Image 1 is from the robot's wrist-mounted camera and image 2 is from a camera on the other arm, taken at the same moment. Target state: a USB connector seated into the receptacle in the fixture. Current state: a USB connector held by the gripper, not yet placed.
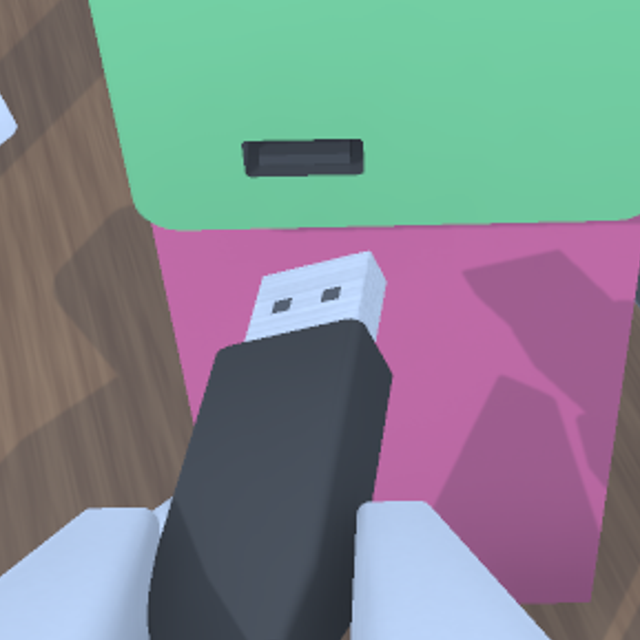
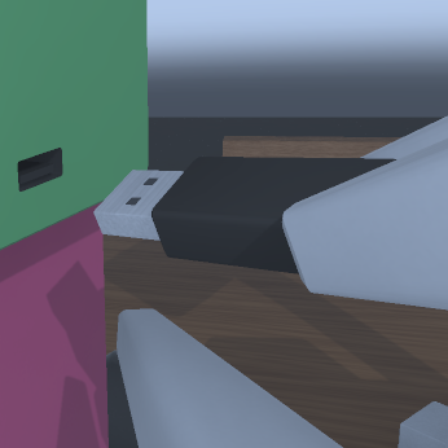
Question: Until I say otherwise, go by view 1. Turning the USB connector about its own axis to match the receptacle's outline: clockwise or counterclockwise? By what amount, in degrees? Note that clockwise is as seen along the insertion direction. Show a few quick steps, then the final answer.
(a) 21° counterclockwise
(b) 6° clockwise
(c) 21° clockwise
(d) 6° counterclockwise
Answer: Across its tip, its midline runs from (271, 290) to (379, 265)
Matched to the receptacle, that would run from (265, 274) to (383, 281)
So it's rolled about 21° counterclockwise
Final answer: c
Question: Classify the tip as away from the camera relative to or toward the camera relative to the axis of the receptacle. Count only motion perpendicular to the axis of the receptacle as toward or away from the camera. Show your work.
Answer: View 1: tip at (324, 278), receptacle at (303, 158)
View 2: tip at (117, 201), receptacle at (41, 168)
Let g be the gap along the axis, d the offset away from view 1's camera, and s the offset to the right in view 1
s ≈ 2.7 mm
In view 1 it looks 12.0 mm out along the axis: 0.67 g + 0.74 d - 0.01 s = 12.0
In view 2 it looks 3.7 mm across the axis (down is positive): 0.98 d - 0.19 s = 3.7
Solving: g = 13.2 mm, d = 4.3 mm
Final answer: away
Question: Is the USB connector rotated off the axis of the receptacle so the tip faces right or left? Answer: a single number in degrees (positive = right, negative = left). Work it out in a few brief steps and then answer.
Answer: Tip at (324, 278)
30 mm back along its center line: (270, 510)
If it were straight, that would be at (315, 533)
The difference has a component of 45.9 px left
At about 11.79 px/mm, that's 45.9 / 11.79 = 3.9 mm
Its tail end leans asin(3.9 / 30) = 7° that way, so its tip points right
Final answer: 7
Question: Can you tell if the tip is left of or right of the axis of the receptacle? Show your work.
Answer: Tip at (324, 278), receptacle at (303, 158)
Gap along the axis ≈ 13.1 mm
Pushed straight in, it lands at (327, 188)
Its miss has a component of 25.5 px right
Scale that way ≈ 9.46 px/mm
Offset = 25.5 / 9.46 = 2.7 mm
Final answer: right
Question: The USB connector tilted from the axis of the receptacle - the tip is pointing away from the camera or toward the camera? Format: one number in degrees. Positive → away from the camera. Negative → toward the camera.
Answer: 5
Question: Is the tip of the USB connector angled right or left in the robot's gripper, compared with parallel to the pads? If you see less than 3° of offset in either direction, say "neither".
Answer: right
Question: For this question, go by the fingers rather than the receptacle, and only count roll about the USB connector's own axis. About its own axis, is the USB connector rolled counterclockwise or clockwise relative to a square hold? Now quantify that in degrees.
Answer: 21° counterclockwise
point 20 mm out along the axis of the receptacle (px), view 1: (296, 299)
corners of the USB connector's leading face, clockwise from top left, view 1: (262, 275), (370, 248), (387, 281), (280, 306)
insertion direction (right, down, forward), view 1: [-0.03, -0.72, 0.70]
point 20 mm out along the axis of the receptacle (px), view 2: (148, 181)
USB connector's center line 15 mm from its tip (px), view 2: (199, 206)
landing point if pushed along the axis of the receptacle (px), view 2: (50, 191)
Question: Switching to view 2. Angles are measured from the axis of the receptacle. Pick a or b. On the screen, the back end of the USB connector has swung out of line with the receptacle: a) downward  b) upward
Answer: b
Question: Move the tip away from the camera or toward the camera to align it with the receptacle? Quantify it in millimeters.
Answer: 3.5 mm toward
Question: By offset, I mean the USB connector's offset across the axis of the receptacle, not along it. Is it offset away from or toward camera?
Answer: Away
